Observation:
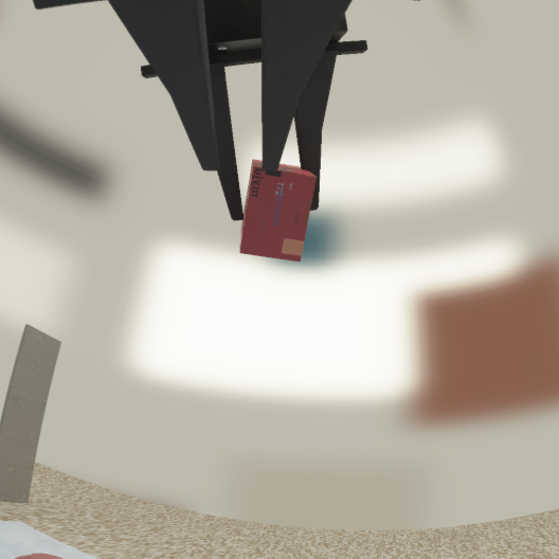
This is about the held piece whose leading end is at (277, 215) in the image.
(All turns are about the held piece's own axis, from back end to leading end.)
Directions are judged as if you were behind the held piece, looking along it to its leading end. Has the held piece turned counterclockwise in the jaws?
Yes
